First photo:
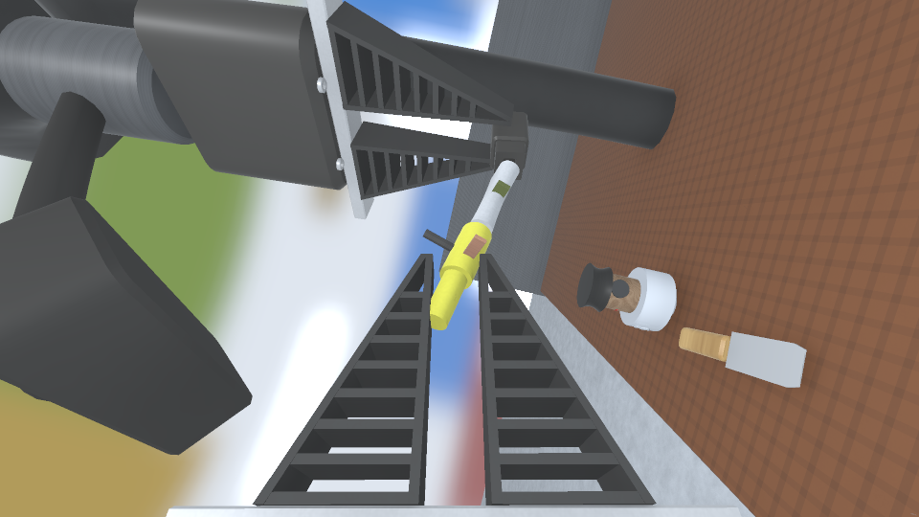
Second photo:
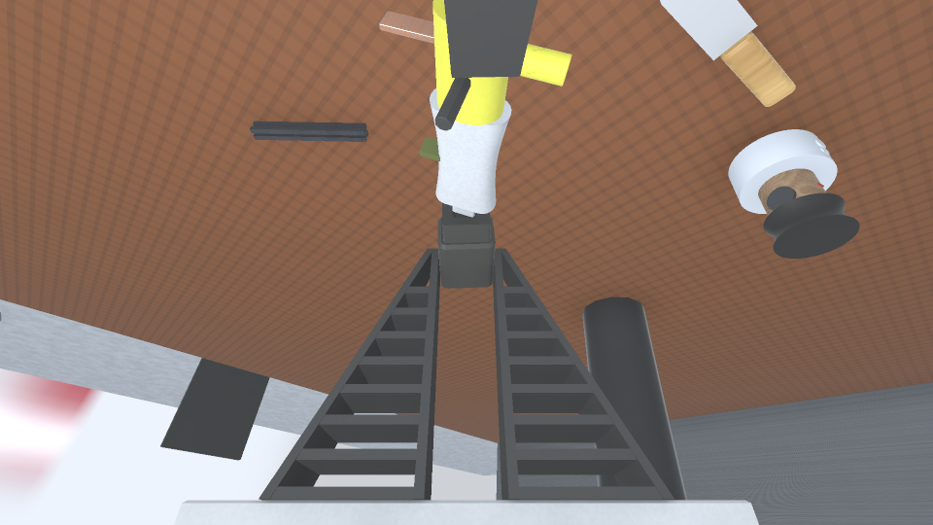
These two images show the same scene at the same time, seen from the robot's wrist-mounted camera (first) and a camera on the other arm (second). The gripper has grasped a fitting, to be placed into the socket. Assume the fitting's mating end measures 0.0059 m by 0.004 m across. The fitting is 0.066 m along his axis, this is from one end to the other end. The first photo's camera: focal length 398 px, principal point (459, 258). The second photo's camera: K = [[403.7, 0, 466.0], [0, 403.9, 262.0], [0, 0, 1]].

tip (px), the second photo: (465, 208)

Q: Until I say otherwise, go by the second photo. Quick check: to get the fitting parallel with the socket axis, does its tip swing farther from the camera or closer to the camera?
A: closer

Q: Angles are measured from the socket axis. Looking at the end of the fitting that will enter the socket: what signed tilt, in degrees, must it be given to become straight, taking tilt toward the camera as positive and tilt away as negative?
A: 17°
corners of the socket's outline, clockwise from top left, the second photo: (452, 205), (478, 204), (479, 217), (453, 217)

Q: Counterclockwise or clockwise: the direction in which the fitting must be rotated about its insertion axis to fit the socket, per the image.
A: counterclockwise

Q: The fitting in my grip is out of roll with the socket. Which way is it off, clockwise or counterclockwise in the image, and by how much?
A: Clockwise, by 20°.
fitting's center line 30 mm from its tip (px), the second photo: (469, 121)

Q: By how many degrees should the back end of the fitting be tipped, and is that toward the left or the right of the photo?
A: 2°, toward the left.

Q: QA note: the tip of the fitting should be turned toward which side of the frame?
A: Right
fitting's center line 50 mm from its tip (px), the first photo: (457, 274)
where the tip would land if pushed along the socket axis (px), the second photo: (465, 211)
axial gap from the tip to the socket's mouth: 0.9 mm
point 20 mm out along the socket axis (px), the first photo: (509, 205)

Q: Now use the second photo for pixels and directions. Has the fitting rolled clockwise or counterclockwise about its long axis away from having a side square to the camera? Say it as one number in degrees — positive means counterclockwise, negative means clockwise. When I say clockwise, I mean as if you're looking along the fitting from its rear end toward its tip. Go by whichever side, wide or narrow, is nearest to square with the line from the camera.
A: -16
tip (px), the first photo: (508, 167)
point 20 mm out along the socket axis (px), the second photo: (465, 141)

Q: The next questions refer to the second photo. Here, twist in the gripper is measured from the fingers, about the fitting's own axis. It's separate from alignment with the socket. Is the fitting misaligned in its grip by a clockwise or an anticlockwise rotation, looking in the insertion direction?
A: Clockwise

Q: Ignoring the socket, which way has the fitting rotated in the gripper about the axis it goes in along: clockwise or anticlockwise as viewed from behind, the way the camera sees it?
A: clockwise
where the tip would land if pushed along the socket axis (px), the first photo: (508, 165)
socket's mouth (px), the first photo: (508, 166)
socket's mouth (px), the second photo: (465, 211)

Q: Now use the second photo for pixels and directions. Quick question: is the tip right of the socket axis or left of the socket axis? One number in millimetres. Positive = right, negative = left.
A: -0.2
